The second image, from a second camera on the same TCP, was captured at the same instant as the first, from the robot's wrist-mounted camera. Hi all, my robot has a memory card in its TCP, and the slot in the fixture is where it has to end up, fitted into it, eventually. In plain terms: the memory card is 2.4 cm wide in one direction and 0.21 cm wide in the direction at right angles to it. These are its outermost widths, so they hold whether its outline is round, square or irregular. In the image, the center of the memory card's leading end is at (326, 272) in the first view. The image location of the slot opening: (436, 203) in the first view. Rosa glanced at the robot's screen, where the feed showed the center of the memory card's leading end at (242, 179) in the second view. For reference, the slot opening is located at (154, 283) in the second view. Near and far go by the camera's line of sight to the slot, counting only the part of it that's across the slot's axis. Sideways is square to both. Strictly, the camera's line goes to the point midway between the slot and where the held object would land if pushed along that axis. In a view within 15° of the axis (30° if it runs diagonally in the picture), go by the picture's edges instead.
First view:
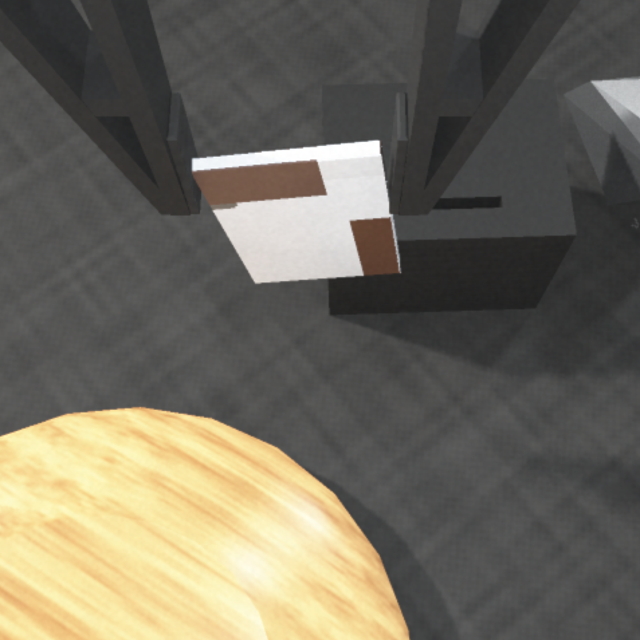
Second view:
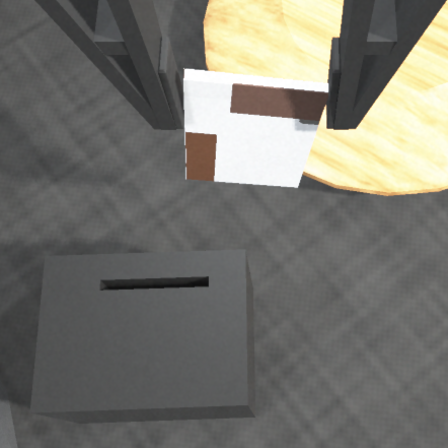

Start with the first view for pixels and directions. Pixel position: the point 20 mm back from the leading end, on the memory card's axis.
(303, 207)

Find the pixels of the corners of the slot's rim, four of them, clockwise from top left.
(370, 200), (501, 196), (502, 207), (371, 211)

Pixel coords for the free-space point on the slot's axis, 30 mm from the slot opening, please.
(461, 86)

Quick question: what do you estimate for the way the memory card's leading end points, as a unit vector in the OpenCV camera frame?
[0.15, 0.26, 0.95]

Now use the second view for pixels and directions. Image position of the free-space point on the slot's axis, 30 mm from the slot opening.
(116, 230)

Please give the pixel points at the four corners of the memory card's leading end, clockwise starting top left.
(186, 170), (297, 179), (297, 187), (186, 179)

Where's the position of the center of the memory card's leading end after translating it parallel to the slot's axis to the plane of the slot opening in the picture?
(246, 201)

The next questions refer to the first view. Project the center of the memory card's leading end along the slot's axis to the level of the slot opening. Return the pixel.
(327, 302)

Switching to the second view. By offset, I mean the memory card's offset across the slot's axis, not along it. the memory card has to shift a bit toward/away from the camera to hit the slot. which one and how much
toward, 11.2 mm

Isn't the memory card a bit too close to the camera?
No

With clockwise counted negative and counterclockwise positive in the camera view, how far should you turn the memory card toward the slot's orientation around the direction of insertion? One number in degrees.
+2°

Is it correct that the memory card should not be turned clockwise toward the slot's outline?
Yes

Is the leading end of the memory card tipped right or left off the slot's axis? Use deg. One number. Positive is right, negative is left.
-9

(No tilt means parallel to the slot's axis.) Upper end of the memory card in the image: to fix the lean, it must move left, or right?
left

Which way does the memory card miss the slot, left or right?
right

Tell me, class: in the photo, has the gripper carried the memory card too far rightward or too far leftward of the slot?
It has carried it too far rightward.

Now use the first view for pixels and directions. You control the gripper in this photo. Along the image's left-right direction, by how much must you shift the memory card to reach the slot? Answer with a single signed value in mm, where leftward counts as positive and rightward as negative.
-17.6 mm

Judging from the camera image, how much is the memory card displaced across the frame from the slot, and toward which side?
17.6 mm toward the left

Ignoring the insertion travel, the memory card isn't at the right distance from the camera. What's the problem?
It's too close to the camera.

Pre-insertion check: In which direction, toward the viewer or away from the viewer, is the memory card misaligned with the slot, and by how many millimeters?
Toward the viewer, 22.3 mm
